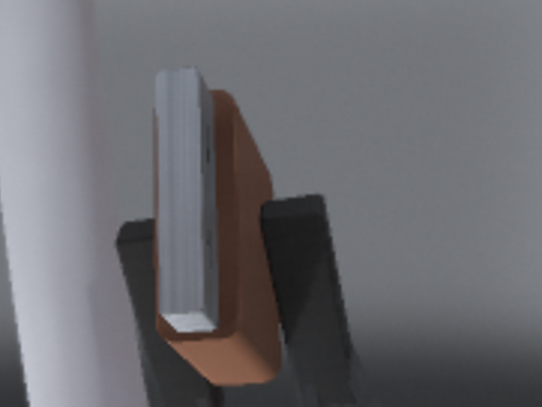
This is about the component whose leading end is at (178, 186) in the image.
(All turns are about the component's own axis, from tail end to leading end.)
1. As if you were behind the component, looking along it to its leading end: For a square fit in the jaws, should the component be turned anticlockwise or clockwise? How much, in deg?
clockwise, 3°
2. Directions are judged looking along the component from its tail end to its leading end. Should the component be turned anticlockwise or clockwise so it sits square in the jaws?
clockwise
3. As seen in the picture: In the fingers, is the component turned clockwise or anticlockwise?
clockwise
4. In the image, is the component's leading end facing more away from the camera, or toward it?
toward
